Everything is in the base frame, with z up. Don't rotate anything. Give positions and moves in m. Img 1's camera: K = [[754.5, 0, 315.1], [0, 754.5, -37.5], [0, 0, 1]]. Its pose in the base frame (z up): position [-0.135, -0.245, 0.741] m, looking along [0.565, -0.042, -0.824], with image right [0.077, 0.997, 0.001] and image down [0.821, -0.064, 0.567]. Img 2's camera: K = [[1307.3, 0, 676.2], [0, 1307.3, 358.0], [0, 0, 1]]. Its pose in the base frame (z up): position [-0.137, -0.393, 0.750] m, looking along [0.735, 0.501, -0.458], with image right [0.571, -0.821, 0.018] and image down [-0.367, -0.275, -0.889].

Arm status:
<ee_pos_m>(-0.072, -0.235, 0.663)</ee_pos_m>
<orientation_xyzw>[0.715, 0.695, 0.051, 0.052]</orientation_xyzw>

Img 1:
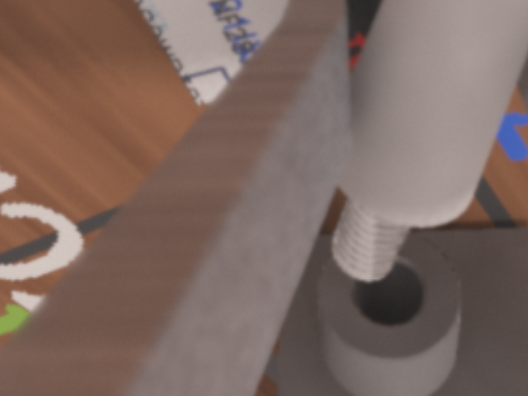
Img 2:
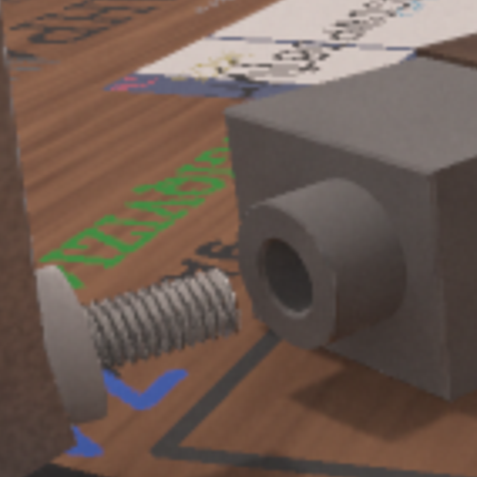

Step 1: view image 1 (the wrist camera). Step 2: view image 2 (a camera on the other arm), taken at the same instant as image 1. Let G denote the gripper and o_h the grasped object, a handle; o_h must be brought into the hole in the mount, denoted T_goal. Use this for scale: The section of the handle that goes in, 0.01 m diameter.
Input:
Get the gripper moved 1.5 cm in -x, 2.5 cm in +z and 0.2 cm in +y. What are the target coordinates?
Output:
(-0.087, -0.233, 0.688)
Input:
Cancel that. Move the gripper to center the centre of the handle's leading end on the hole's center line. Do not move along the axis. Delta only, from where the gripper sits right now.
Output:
(0.000, 0.004, -0.002)
